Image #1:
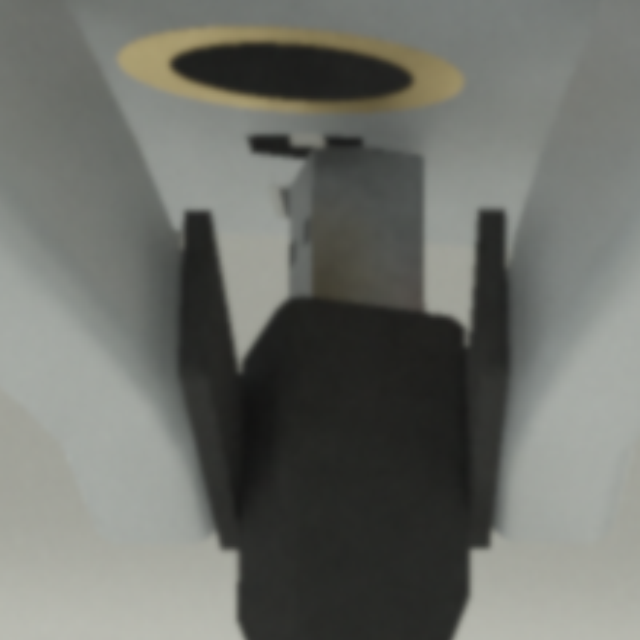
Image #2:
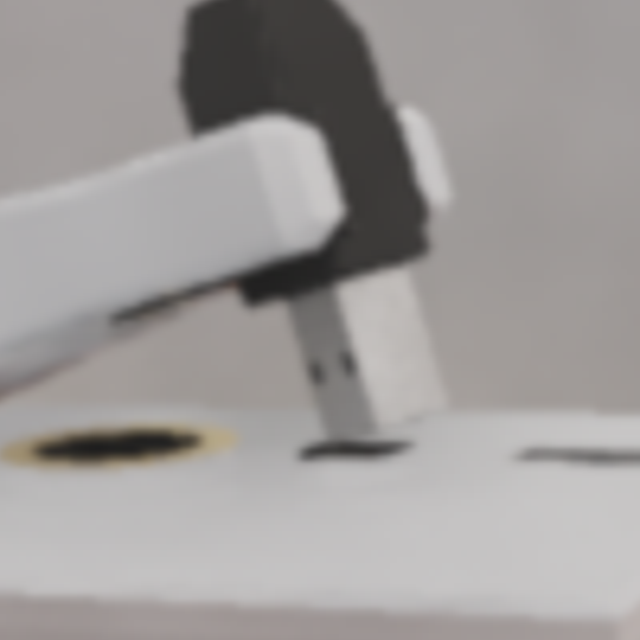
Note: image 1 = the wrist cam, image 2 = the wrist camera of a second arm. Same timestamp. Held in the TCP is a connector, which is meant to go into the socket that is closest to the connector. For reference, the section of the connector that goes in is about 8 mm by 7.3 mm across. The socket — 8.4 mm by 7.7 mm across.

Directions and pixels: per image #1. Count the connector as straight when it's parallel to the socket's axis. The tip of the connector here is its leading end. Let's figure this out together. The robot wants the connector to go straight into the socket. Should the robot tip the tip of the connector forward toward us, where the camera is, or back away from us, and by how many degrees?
Forward toward us, 16 degrees.
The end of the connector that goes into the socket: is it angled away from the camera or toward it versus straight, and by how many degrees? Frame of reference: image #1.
Away from the camera, 16°
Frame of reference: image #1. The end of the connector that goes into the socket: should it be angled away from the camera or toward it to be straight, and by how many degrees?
Toward the camera, 16°
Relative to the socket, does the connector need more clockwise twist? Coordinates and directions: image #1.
No.
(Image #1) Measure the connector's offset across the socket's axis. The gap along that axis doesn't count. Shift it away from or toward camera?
Toward
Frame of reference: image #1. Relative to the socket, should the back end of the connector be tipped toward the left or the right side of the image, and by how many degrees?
Toward the left side, 3 degrees
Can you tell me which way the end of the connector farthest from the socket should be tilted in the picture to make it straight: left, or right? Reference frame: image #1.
Left
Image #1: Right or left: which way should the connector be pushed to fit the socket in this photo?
It should be pushed to the left.
